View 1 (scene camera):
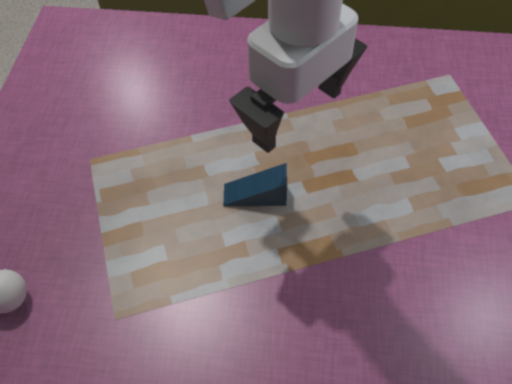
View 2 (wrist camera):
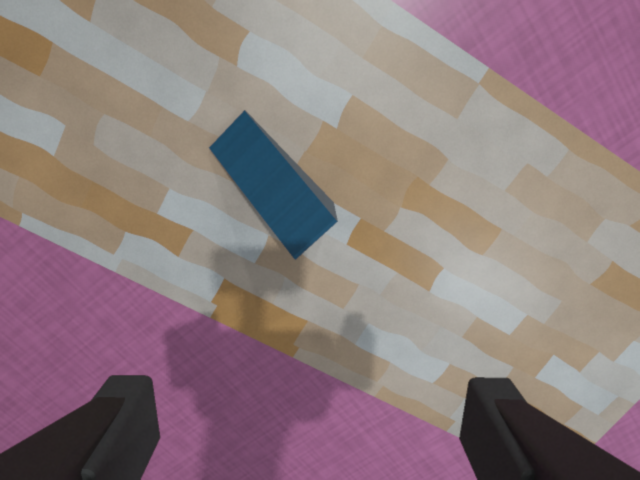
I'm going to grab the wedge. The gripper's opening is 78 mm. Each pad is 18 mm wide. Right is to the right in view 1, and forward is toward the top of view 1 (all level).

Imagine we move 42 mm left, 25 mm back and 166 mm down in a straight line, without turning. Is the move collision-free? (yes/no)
no
